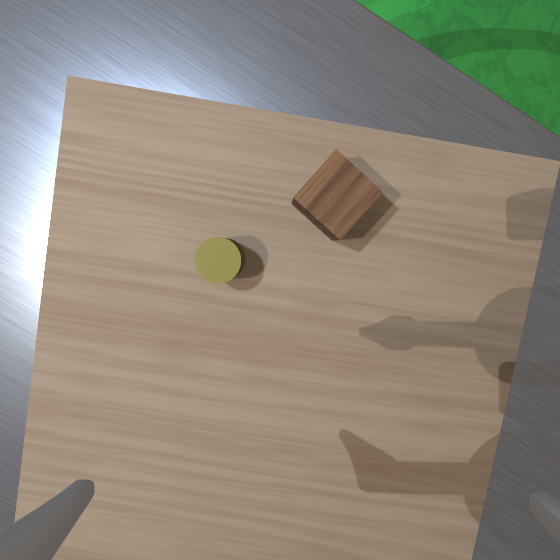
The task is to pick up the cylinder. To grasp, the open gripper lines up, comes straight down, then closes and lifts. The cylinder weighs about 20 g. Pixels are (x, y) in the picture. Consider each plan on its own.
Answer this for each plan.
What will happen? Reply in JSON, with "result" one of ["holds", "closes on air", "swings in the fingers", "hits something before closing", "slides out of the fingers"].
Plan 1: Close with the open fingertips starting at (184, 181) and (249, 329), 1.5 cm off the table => {"result": "holds"}
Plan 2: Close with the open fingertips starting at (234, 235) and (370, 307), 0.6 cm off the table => {"result": "hits something before closing"}
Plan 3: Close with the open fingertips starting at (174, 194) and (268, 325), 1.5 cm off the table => {"result": "holds"}
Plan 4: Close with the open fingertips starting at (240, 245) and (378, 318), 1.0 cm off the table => {"result": "hits something before closing"}
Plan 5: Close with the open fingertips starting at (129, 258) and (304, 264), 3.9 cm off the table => {"result": "closes on air"}
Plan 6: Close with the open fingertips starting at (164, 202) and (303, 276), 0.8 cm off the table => {"result": "slides out of the fingers"}
